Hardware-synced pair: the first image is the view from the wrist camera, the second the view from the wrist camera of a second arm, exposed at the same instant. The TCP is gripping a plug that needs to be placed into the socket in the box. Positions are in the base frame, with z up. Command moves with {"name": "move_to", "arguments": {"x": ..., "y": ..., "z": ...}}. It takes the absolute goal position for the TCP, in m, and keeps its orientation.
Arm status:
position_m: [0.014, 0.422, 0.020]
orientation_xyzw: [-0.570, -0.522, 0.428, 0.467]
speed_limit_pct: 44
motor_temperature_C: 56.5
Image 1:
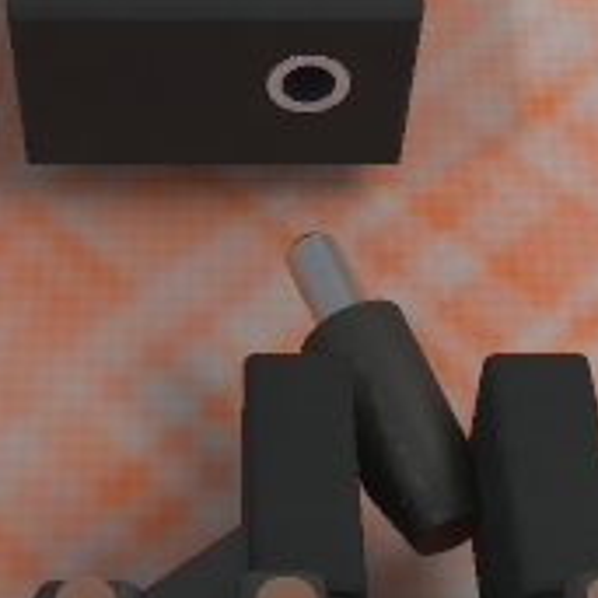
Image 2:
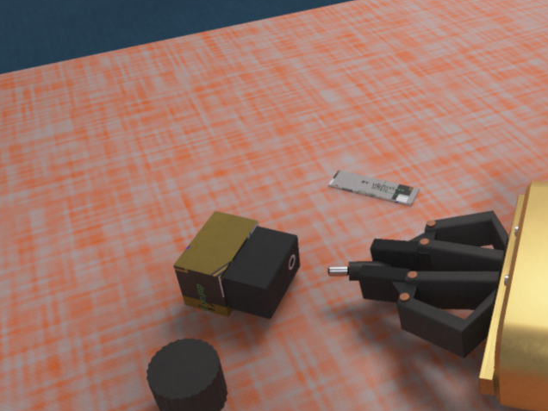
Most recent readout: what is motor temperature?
56.5 C
